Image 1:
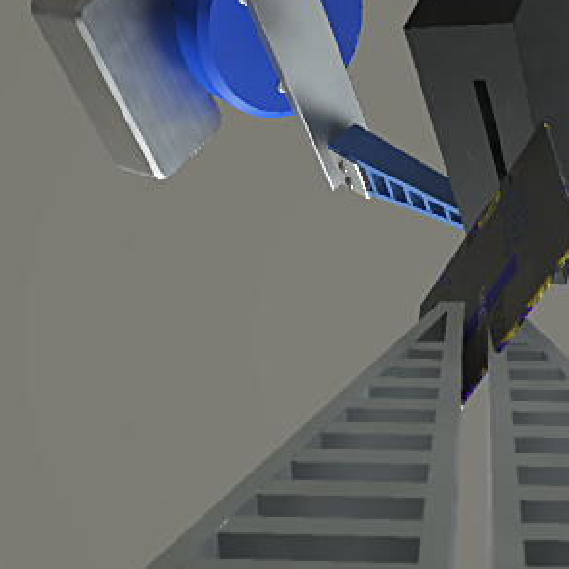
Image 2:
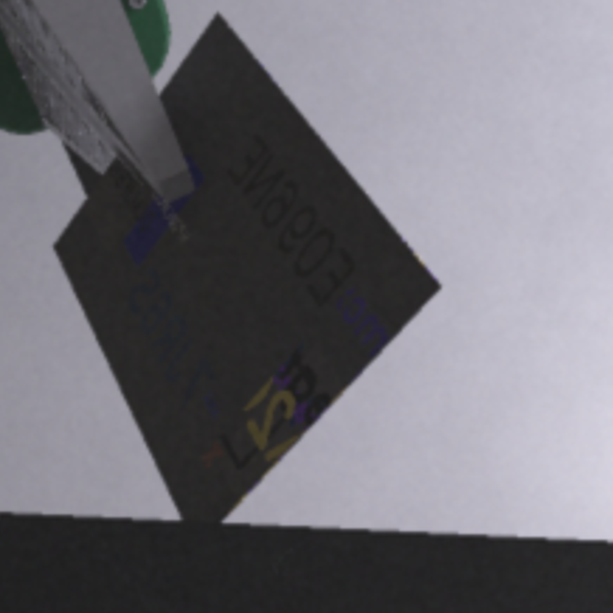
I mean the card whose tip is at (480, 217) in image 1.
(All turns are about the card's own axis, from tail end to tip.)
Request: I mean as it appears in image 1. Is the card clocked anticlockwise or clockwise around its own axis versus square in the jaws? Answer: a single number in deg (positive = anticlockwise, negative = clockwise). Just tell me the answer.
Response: -32
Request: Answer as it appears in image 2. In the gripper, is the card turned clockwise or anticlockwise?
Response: Anticlockwise
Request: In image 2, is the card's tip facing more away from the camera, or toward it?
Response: Toward
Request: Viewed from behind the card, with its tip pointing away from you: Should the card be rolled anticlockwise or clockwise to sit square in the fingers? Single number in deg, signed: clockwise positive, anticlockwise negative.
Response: -32
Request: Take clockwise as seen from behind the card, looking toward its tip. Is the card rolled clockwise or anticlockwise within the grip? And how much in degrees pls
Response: Clockwise, 32°
